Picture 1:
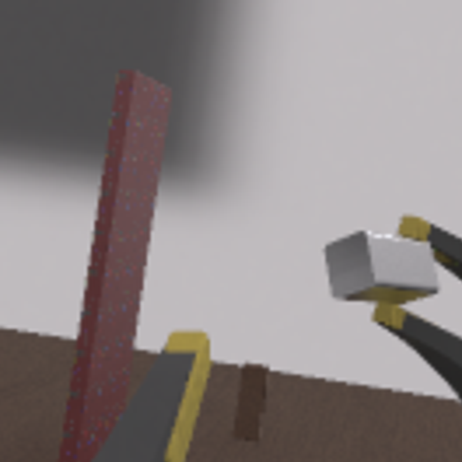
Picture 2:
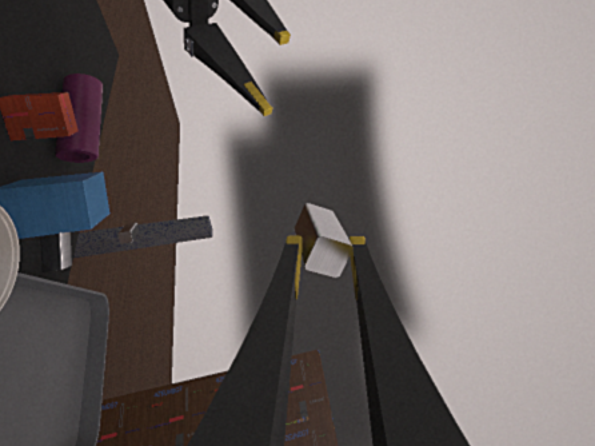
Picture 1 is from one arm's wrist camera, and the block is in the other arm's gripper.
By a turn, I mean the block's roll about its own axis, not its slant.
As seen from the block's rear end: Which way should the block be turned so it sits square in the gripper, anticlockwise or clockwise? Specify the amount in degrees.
25° anticlockwise
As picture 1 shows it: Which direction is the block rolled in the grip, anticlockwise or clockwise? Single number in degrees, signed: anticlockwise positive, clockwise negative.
25
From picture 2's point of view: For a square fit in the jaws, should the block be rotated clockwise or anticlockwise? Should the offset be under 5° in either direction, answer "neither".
anticlockwise
